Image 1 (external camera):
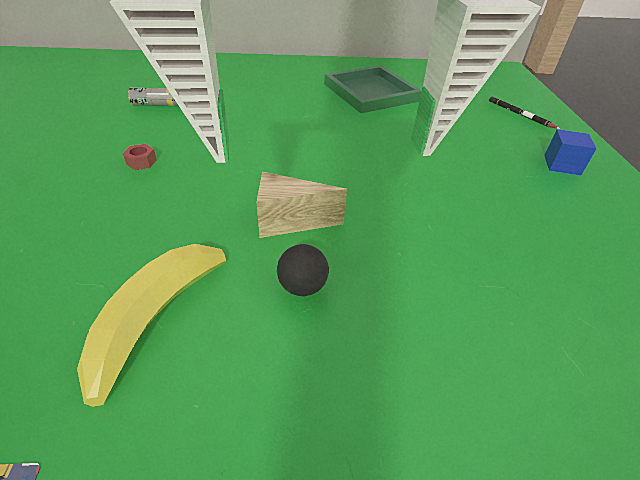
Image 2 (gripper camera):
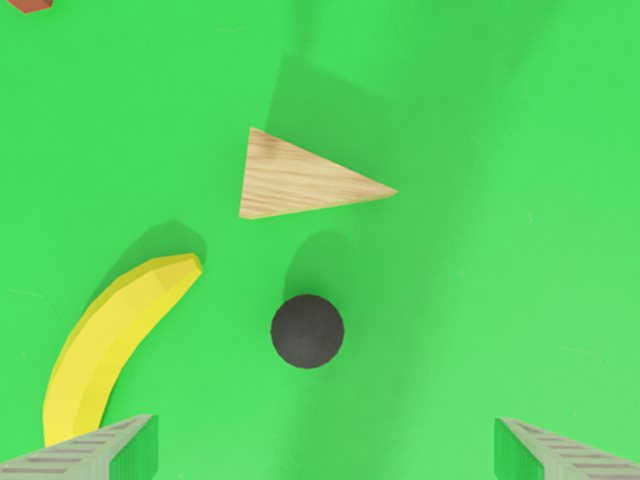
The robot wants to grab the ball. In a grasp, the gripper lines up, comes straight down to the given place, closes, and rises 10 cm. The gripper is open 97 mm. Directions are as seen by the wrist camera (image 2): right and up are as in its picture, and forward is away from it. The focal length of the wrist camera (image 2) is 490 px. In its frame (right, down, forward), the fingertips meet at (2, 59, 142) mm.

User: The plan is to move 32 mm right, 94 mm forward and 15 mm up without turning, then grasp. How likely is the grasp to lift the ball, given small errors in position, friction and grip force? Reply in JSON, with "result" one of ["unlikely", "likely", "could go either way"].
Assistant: {"result": "unlikely"}

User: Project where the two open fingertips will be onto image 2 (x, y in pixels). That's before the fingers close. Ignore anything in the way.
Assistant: (290, 329) and (491, 331)
